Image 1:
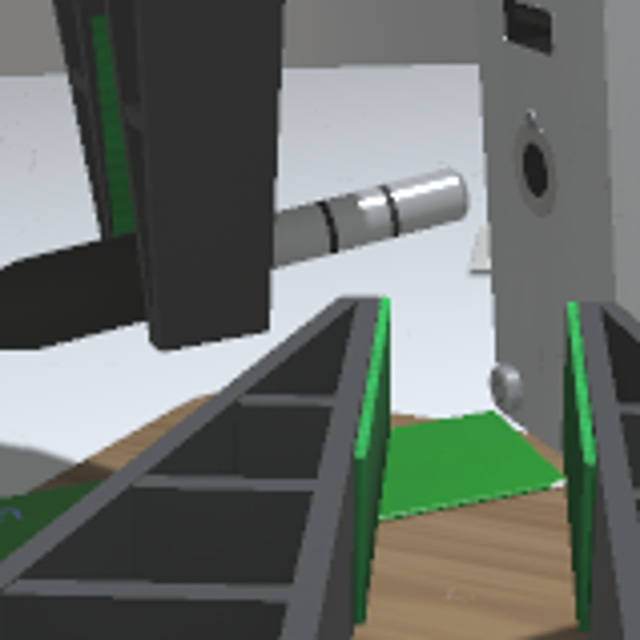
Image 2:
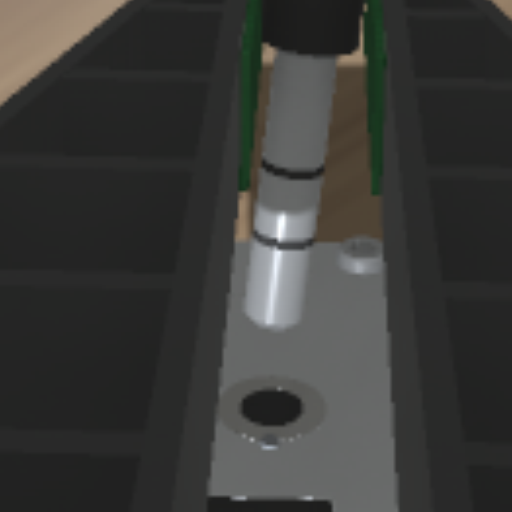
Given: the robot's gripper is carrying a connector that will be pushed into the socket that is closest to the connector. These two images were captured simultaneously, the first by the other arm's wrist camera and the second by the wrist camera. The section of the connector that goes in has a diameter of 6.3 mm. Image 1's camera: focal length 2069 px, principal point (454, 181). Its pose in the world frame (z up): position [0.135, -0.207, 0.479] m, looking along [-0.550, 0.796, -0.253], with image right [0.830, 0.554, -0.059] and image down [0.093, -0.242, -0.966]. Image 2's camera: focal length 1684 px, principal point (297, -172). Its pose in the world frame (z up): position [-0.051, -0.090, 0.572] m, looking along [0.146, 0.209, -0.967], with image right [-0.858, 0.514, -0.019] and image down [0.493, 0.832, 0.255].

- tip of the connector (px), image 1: (463, 191)
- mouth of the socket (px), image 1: (535, 169)
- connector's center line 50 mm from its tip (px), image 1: (44, 300)
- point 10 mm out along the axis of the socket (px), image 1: (459, 182)
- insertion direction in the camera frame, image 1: [0.91, -0.16, 0.38]
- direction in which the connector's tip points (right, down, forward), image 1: [0.93, -0.24, 0.26]
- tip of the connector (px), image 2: (273, 320)
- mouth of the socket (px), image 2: (271, 407)
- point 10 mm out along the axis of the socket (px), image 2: (273, 322)
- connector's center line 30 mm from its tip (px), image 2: (308, 41)
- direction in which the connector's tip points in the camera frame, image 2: [-0.12, 0.98, 0.15]
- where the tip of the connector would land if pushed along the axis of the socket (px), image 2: (271, 401)
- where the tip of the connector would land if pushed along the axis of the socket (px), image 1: (535, 179)
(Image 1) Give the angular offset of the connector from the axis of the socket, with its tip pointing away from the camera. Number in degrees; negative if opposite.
-7
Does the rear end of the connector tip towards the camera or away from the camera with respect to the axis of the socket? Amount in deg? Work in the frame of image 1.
away, 7°
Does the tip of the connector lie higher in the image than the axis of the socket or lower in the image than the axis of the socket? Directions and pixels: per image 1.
lower
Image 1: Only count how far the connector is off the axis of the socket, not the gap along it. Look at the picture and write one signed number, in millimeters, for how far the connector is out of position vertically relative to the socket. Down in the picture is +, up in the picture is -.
+1.1 mm
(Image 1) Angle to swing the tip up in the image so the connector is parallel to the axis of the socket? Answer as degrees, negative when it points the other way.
-5
